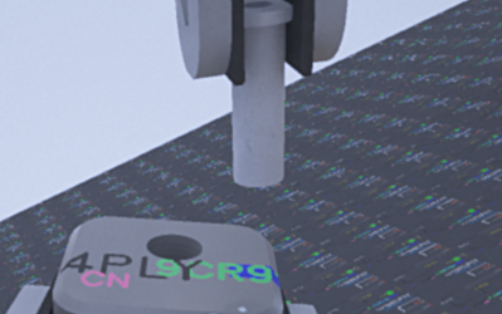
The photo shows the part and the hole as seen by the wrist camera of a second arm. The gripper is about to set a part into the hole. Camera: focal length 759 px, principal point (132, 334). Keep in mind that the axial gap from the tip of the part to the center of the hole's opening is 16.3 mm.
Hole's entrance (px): (174, 247)
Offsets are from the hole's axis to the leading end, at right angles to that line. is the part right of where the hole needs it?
yes
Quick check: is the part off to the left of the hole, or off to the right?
It's off to the right.
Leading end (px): (258, 177)
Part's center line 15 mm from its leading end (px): (258, 92)
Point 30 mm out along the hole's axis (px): (186, 90)
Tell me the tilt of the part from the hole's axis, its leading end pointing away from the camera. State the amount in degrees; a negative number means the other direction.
1
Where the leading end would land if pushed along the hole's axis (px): (247, 258)
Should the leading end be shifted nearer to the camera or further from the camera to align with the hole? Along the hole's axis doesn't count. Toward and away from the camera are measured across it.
Further
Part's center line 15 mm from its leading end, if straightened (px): (270, 92)
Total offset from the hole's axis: 14.1 mm
